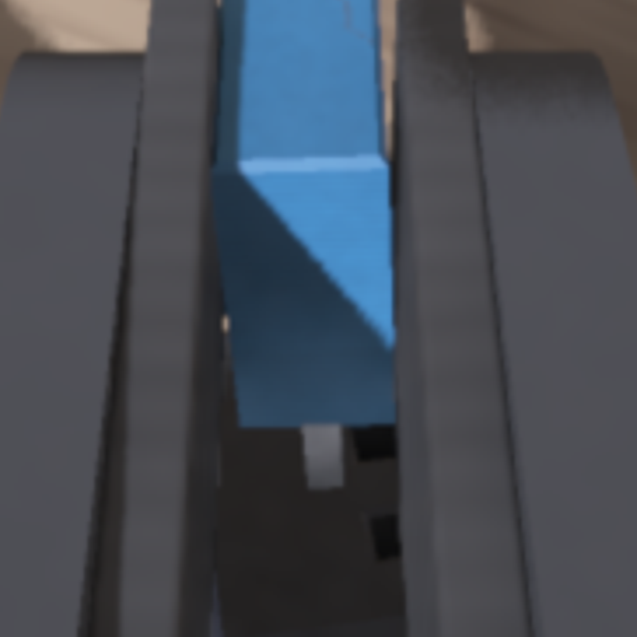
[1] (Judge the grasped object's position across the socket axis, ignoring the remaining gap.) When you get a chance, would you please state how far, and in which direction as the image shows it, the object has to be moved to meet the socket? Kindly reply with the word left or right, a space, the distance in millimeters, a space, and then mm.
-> right 2.8 mm
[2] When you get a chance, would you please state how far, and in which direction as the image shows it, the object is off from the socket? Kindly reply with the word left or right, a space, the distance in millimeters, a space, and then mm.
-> left 2.8 mm
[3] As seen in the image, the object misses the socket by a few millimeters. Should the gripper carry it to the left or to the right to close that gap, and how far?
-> To the right, 2.8 mm
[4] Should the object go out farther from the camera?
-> Yes
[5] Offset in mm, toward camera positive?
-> 0.7 mm
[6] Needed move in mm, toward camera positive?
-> -0.7 mm
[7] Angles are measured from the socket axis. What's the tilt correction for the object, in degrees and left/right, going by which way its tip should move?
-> 3° left
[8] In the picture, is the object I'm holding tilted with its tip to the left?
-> No
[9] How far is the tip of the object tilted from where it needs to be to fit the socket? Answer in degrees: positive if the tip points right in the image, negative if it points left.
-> +3°
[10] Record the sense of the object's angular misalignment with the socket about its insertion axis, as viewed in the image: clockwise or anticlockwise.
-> clockwise
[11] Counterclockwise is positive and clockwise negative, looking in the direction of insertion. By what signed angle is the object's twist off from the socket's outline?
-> -9°
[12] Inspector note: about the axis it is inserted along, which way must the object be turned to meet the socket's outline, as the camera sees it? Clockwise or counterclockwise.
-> counterclockwise
